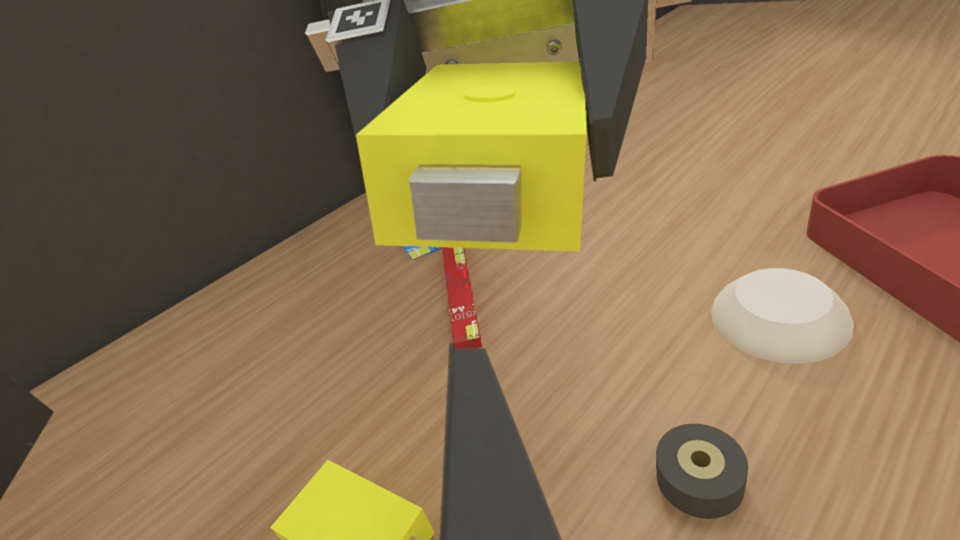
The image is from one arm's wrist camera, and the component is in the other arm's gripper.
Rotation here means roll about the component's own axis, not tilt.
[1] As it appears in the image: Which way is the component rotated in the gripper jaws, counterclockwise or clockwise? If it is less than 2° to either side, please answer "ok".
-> Clockwise
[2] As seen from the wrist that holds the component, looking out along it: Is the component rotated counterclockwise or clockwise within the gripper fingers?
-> Counterclockwise
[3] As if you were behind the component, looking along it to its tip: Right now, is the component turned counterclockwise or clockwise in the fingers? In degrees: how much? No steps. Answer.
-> 8.1° counterclockwise
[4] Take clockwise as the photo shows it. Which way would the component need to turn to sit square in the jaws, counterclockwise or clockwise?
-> Counterclockwise
